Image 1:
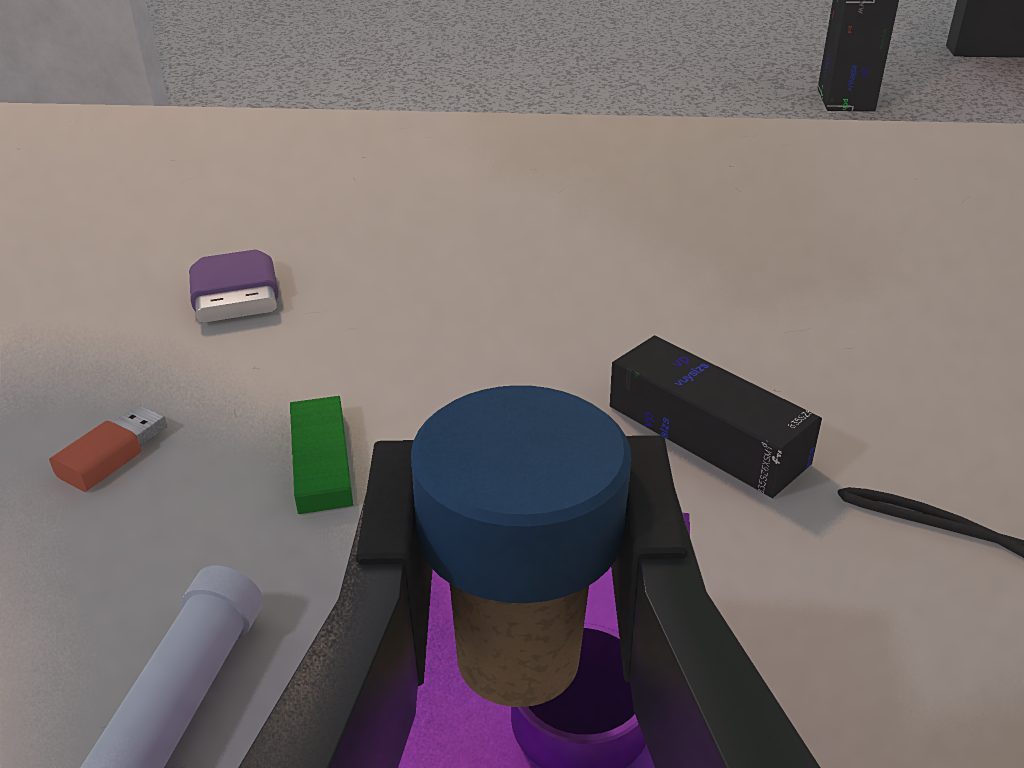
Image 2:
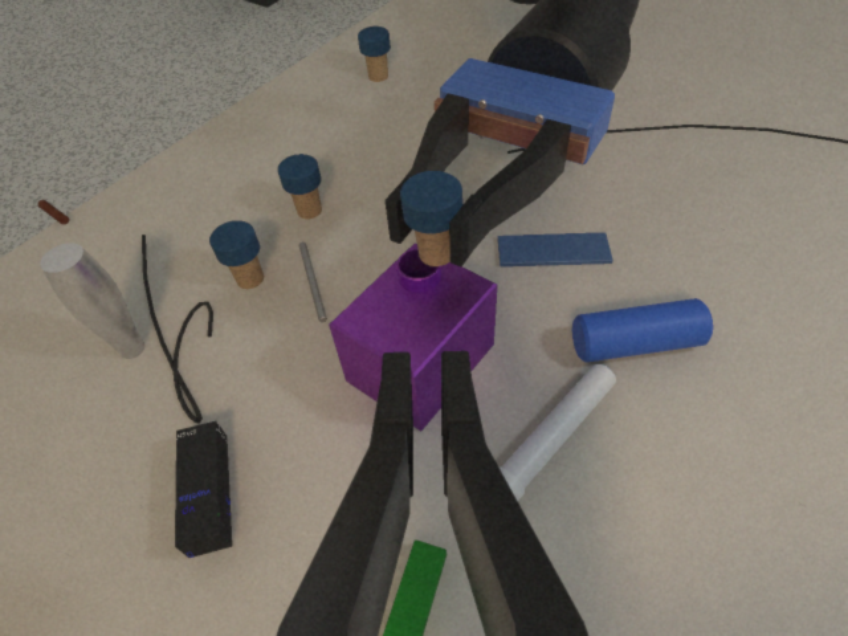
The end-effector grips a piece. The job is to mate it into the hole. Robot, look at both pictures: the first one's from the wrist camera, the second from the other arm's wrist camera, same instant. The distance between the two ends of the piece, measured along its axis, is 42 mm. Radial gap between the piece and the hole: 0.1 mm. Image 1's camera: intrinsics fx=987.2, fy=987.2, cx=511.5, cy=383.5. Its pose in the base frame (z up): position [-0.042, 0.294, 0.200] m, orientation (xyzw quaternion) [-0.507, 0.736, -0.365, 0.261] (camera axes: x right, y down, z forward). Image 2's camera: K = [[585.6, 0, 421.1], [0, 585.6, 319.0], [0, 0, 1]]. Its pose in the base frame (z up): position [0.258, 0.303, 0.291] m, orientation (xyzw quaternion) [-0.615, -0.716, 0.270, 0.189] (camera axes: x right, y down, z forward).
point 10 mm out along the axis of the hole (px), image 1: [584, 638]
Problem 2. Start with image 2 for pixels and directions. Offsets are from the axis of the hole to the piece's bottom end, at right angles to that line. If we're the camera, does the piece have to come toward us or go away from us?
away from us
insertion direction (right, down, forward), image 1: [0.01, 0.80, 0.60]
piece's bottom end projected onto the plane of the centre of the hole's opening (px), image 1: [518, 695]
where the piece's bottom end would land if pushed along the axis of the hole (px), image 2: [438, 266]
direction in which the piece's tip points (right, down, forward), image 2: [0.09, 0.61, 0.79]
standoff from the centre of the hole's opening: 9.9 mm
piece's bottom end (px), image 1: [518, 655]
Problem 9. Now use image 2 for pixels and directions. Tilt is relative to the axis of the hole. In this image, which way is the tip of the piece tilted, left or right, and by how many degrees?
Right, 2 degrees
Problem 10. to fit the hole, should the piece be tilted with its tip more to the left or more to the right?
left
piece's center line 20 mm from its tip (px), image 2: [434, 224]
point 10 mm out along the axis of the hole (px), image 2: [417, 249]
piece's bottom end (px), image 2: [437, 252]
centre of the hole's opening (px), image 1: [582, 678]
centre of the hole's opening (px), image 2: [418, 263]
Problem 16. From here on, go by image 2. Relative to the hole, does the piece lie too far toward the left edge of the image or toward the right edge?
It lies too far toward the right edge.
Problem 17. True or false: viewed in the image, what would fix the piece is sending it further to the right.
False
